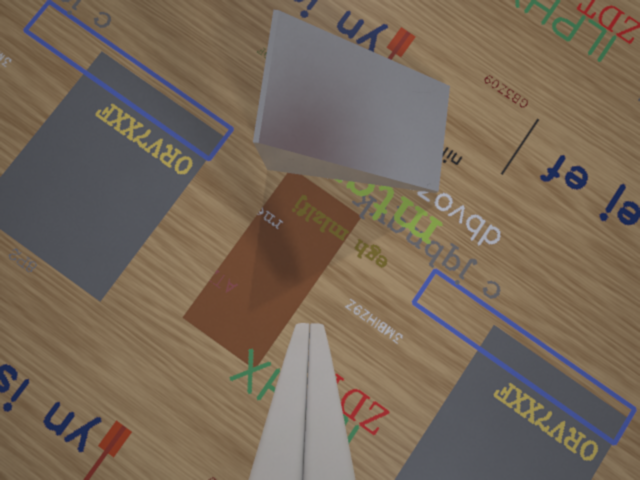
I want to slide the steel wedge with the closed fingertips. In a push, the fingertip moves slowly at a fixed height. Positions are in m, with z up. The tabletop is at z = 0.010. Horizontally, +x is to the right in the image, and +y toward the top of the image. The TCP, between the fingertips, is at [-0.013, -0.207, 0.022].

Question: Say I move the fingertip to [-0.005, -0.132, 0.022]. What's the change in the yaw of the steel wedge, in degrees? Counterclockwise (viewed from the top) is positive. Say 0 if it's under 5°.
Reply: 0
